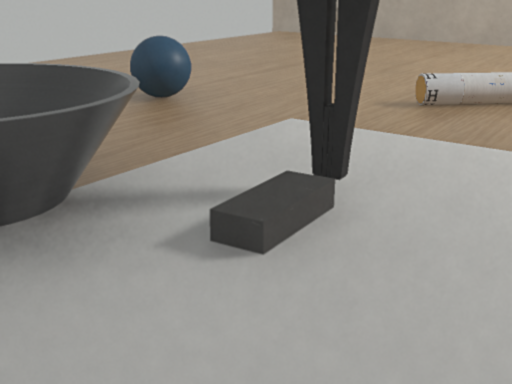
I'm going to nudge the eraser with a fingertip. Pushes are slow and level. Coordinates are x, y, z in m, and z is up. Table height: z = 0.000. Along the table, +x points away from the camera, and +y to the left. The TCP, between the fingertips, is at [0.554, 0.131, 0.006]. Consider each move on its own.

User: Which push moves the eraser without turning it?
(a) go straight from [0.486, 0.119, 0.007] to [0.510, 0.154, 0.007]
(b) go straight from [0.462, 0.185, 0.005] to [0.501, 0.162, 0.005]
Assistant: (b)

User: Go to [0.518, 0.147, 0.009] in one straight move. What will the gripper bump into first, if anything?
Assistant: The eraser

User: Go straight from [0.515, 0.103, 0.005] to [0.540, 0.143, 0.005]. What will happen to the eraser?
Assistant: It slides, and turns counterclockwise by about 30° (seen from above).
